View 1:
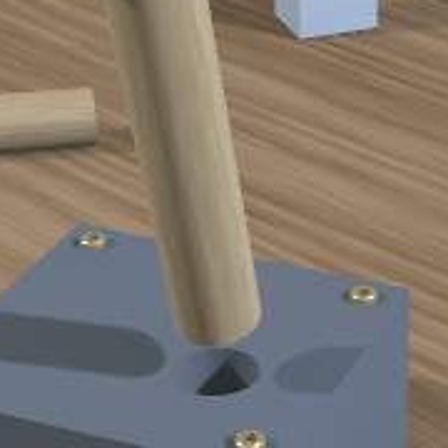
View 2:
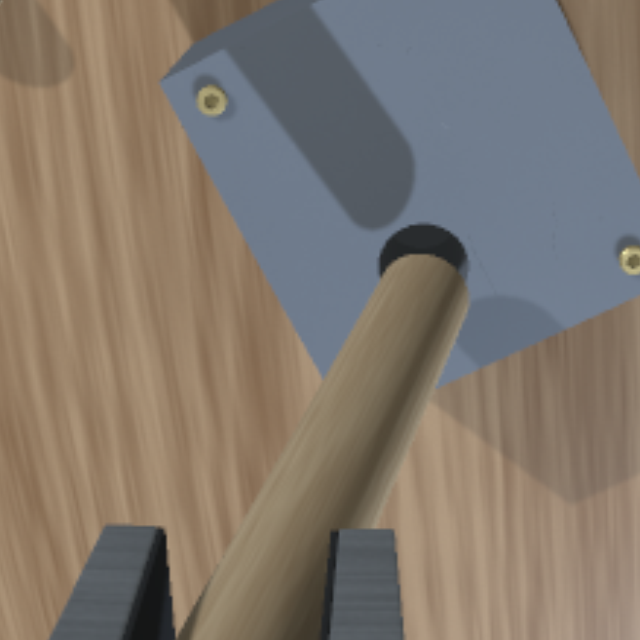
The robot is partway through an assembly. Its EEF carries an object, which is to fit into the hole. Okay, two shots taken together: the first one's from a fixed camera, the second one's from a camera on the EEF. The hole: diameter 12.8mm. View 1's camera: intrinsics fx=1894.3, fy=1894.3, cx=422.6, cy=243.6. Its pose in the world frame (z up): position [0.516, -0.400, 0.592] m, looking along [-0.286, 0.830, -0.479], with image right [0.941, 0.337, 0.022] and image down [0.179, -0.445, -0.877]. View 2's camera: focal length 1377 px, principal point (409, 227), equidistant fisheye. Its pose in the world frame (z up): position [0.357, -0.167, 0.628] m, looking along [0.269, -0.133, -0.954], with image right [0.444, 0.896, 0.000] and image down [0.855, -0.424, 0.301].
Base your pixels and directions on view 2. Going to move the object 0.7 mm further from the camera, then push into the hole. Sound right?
No. That move goes the wrong way. Swing the object's rear end 13 degrees to the right and 6 degrees nearer to the camera, pivoting on its tip. Move the object 0.7 mm nearer to the camera. Then push it straight in.
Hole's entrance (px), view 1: (216, 371)
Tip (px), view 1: (217, 315)
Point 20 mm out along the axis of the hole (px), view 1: (211, 249)
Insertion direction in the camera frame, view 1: [-0.02, 0.88, 0.48]
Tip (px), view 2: (424, 295)
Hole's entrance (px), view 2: (423, 266)
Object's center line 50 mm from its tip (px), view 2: (318, 508)
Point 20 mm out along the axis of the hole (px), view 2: (424, 318)
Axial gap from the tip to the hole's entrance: 9.7 mm
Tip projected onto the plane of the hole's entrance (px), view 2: (423, 271)
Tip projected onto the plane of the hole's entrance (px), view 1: (219, 373)
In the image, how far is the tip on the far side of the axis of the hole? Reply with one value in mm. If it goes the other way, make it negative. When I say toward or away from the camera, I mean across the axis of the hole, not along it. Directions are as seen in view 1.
-0.6
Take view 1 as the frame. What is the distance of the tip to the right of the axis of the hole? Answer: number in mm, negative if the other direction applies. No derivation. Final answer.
0.5
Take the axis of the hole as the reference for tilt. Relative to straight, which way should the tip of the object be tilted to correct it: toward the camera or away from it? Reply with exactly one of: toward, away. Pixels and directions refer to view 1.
toward
